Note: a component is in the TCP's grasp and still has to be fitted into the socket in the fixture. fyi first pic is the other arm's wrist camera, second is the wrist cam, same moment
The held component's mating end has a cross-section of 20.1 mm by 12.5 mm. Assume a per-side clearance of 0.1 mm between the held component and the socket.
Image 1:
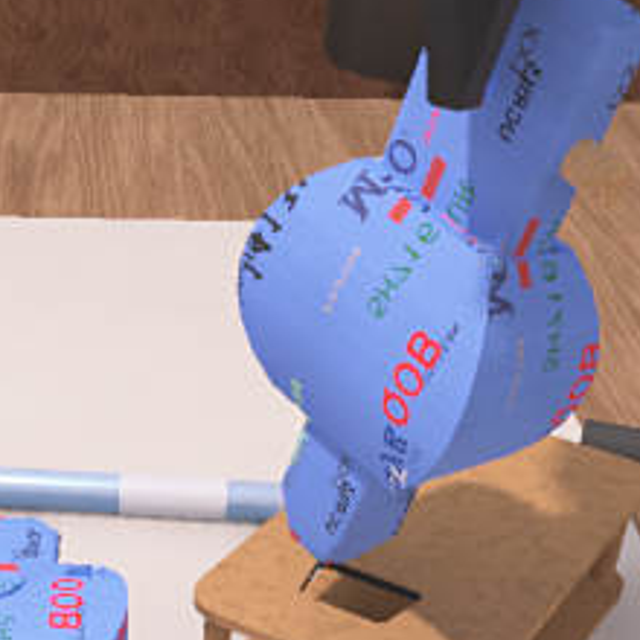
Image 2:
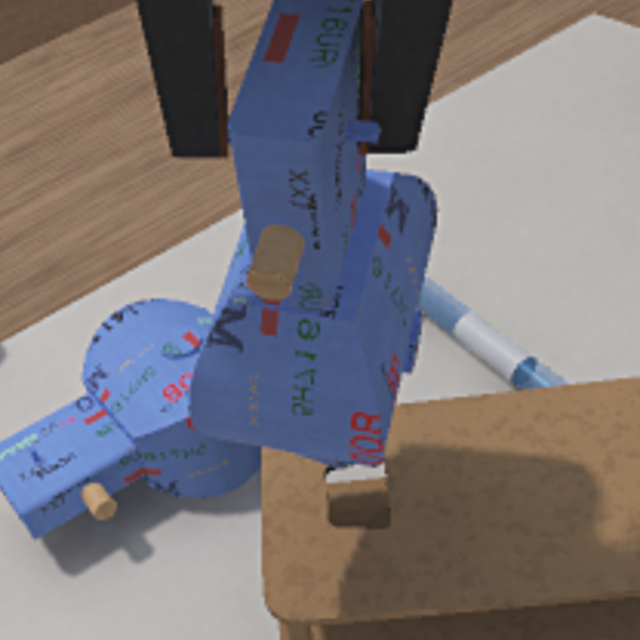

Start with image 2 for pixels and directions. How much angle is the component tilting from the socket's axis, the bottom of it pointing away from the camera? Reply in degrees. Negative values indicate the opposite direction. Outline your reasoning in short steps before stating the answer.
If it were straight, the component would be seen about 43° from end-on
It's seen about 29° from end-on
Its tail end leans 43 - 29 = 14° nearer to the camera, so its bottom points further from the camera
Answer: +14
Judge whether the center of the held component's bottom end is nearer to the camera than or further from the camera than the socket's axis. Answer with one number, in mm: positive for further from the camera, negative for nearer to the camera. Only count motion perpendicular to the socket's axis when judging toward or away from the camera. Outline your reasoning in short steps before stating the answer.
Image 2: bottom at (329, 441), socket at (357, 492)
Image 1: bottom at (318, 544), socket at (356, 591)
Let g be the gap along the axis, d the offset away from image 2's camera, and s the offset to the right in image 2
s ≈ -4.2 mm
In image 2 it looks 11.0 mm out along the axis: 0.64 g + 0.77 d + 0.01 s = 11.0
In image 1 it looks -7.4 mm across the axis (right is positive): -0.93 d + 0.37 s = -7.4
Solving: g = 9.7 mm, d = 6.3 mm
Answer: +6.3
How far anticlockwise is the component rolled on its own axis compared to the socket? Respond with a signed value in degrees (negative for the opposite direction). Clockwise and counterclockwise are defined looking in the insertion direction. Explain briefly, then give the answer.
Across its bottom, its midline runs from (313, 438) to (345, 444)
Matched to the socket, that would run from (313, 443) to (346, 440)
So it's rolled about 17° clockwise
Answer: -17
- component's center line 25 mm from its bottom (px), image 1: (370, 423)
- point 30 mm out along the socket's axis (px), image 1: (378, 437)
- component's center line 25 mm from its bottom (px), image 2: (324, 374)
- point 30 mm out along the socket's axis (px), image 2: (344, 389)
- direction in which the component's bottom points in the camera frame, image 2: [0.10, 0.45, 0.89]
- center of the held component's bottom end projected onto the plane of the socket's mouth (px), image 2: (334, 472)
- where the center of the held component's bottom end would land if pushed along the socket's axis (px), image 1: (312, 591)
